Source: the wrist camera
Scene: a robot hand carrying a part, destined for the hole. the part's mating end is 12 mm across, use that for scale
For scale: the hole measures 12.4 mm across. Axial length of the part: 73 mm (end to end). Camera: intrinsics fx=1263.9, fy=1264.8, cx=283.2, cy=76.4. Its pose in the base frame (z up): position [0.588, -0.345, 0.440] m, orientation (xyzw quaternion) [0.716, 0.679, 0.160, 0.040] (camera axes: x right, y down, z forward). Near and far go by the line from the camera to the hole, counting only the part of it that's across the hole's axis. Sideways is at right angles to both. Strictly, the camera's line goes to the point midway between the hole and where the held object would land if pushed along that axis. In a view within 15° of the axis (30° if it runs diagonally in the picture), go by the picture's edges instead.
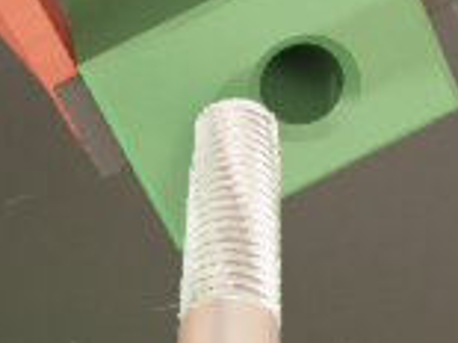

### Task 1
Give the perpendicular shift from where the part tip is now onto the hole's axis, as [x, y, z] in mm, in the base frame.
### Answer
[-4.0, 10.4, -0.1]
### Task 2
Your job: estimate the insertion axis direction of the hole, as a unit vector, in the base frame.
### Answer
[-0.06, -0.03, -1.00]
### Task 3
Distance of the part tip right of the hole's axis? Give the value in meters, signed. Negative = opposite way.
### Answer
-0.0112
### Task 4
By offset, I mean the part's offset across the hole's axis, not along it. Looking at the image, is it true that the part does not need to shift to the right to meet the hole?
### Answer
No
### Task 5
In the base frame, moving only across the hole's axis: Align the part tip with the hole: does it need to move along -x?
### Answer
Yes
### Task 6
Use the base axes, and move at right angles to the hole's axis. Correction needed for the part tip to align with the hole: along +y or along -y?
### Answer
+y
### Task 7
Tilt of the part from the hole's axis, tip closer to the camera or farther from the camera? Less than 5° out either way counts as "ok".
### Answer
Closer
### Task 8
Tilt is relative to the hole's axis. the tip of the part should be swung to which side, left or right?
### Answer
left
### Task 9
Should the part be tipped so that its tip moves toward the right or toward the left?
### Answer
Its tip should move toward the left.
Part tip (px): [236, 129]
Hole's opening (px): [305, 89]
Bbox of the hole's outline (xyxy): [262, 47, 347, 129]
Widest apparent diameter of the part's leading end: 83 px
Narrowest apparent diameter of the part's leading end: 64 px
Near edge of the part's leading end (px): [217, 100]
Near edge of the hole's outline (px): [286, 53]
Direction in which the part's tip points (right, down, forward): [-0.01, -0.59, 0.80]
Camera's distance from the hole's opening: 17.9 cm
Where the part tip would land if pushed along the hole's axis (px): [233, 122]
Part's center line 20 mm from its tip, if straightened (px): [263, 189]
